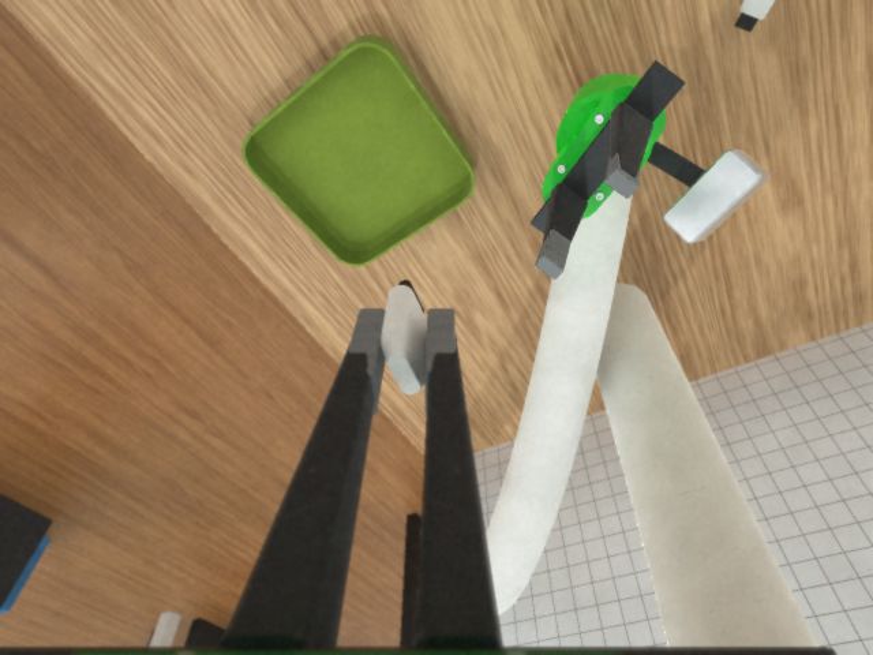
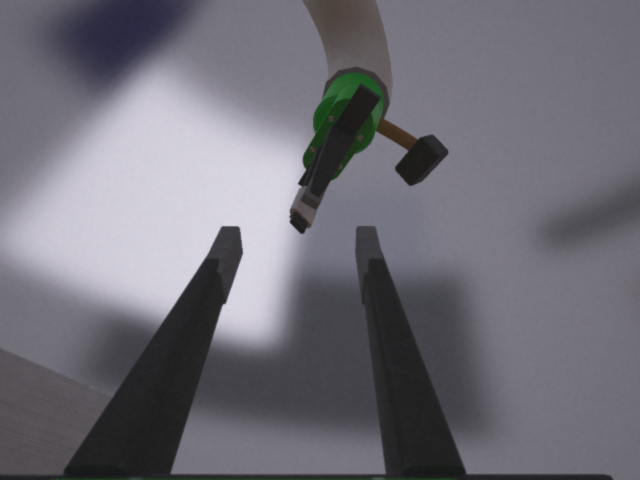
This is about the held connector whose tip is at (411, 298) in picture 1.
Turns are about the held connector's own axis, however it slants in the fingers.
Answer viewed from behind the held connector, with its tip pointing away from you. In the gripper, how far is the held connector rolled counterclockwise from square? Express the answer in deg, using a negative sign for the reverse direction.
+22
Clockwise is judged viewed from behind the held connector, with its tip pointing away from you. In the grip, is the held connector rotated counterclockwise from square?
yes
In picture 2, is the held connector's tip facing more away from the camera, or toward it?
toward
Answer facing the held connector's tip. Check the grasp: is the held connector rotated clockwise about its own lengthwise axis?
yes
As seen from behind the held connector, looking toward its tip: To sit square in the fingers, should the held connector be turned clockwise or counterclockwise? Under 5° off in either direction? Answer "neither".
clockwise
